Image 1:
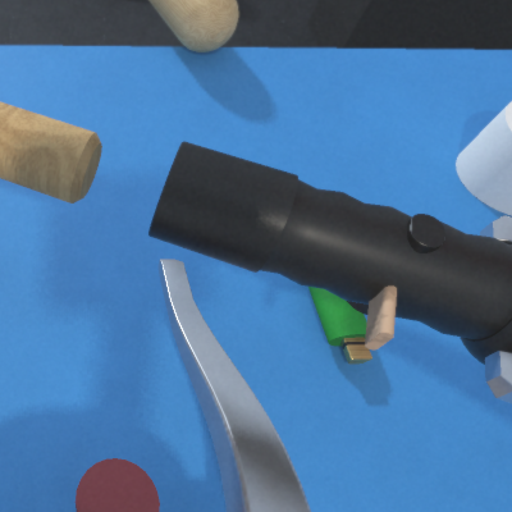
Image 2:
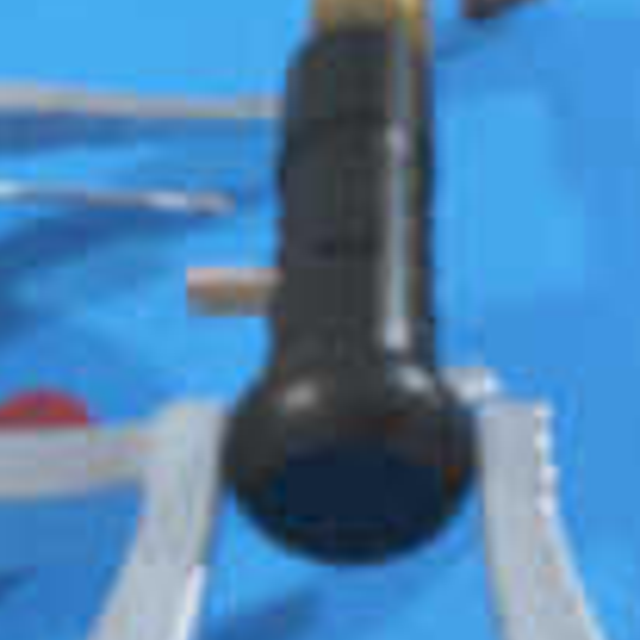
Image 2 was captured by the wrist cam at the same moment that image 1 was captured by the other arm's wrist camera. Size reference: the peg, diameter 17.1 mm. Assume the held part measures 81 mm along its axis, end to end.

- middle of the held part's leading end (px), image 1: [164, 189]
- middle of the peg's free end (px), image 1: [91, 171]
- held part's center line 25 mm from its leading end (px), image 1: [278, 225]
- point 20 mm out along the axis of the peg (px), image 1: [174, 199]
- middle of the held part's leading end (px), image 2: [358, 84]
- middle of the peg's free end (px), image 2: [362, 35]
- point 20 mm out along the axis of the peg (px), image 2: [359, 107]
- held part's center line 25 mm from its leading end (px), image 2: [356, 186]
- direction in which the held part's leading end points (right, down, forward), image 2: [0.00, -0.73, 0.68]
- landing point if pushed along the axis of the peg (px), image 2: [361, 23]
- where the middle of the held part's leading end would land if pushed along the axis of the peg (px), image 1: [92, 165]

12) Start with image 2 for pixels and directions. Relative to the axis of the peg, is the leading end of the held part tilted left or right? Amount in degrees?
0 deg

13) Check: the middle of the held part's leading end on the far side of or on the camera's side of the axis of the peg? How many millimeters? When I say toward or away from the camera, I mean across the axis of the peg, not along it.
2.2 mm to the camera's side

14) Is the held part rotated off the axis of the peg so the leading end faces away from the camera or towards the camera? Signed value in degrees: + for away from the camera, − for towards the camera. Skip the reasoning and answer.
1
